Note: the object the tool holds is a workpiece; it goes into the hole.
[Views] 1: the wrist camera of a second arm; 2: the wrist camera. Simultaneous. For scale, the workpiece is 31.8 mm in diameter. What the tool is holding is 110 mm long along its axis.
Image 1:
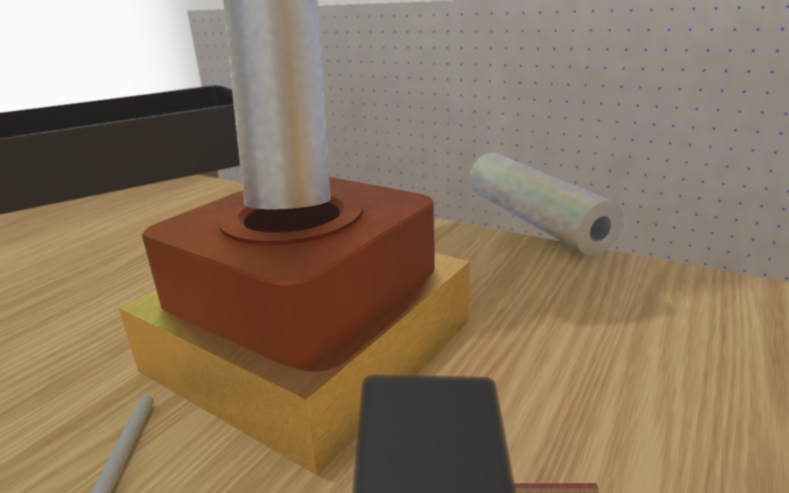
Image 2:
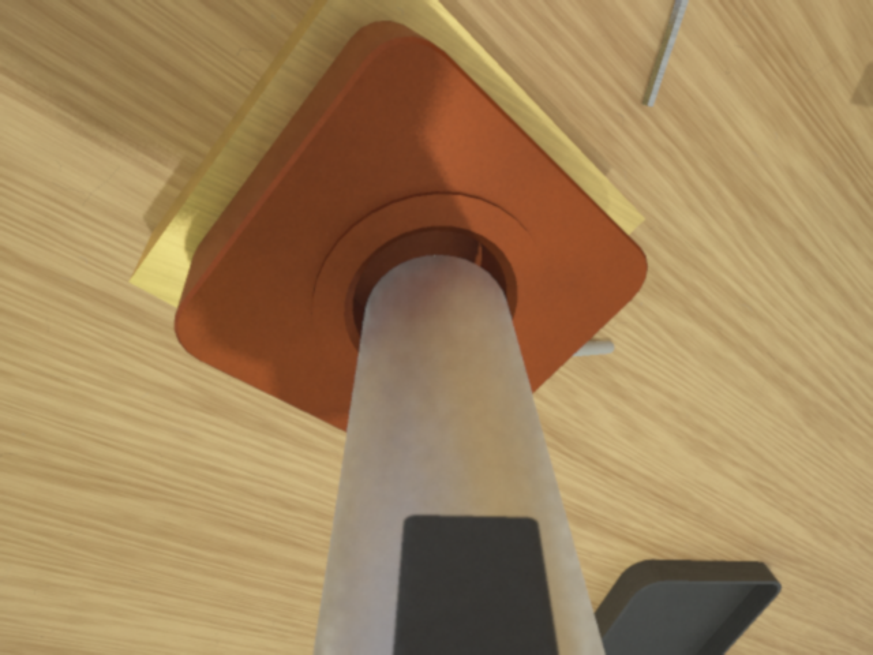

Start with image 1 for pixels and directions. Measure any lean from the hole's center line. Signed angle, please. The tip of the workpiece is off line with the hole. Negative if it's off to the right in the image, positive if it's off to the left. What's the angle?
3°
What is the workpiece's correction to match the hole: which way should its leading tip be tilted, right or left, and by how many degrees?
Right, 3 degrees
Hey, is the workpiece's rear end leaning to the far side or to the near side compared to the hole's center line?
Far side
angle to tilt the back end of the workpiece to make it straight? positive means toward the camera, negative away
+10°
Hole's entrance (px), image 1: (291, 211)
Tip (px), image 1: (288, 201)
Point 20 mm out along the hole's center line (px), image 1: (284, 159)
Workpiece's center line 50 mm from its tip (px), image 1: (276, 61)
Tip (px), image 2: (436, 321)
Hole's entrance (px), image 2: (433, 308)
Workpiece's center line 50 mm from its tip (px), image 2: (447, 490)
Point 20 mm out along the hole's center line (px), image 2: (454, 359)
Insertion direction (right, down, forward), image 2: [-0.21, -0.53, 0.82]
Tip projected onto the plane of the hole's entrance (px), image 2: (433, 312)
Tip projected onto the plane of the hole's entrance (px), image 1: (289, 211)
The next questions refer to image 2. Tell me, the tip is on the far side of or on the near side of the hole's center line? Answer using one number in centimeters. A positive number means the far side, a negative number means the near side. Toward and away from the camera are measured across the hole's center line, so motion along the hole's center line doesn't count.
0.08
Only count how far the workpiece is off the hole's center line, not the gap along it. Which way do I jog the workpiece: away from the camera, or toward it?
toward
